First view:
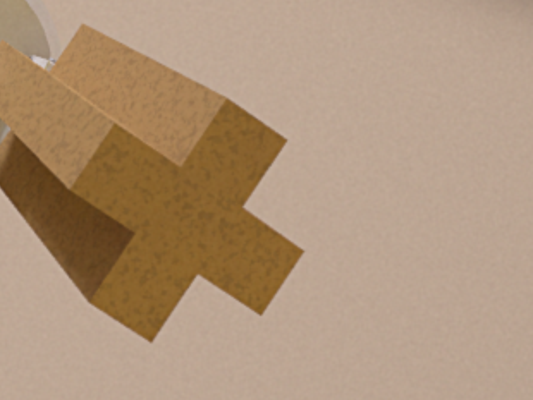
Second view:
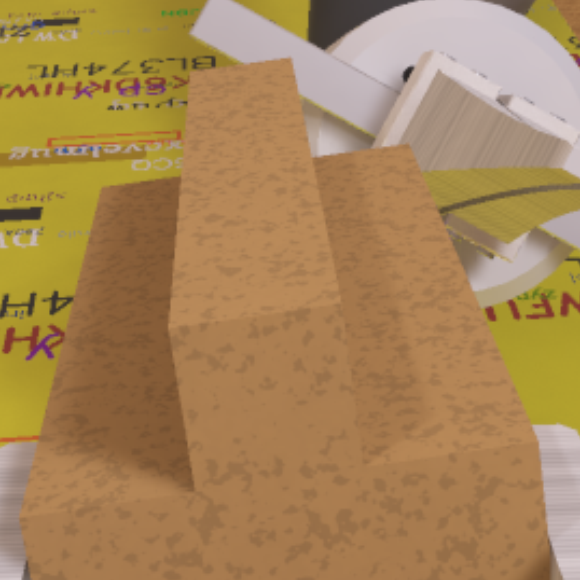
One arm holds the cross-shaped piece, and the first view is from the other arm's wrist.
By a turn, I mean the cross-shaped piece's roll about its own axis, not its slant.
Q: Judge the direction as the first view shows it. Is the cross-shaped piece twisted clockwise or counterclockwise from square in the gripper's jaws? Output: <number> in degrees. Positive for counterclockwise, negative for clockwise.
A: -6.1
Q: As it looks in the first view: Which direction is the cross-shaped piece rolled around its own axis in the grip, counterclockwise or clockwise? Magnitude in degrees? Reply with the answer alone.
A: Clockwise, 6.1°
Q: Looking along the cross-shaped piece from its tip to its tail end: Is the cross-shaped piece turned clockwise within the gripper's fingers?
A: Yes
